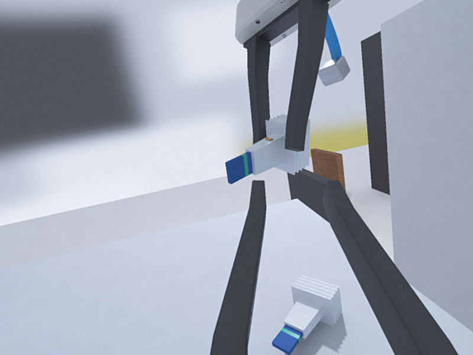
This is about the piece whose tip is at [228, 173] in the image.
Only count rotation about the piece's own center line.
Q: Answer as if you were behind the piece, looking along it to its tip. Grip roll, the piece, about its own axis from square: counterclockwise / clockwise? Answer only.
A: Counterclockwise
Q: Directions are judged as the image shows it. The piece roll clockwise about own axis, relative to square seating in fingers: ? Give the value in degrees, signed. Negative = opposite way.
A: 21.1
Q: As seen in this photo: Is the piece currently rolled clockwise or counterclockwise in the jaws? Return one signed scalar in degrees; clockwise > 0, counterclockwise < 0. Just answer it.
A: 21.1
